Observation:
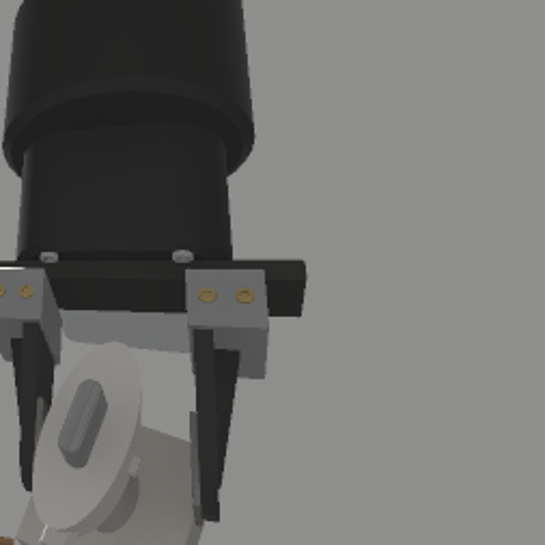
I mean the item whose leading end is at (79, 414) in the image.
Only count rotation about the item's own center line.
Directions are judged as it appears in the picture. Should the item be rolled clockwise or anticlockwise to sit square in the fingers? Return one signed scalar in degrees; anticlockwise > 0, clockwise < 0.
16
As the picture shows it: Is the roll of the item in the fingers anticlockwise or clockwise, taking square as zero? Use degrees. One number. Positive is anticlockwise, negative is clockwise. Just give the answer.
-16
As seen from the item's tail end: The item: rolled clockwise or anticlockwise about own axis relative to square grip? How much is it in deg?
16° anticlockwise
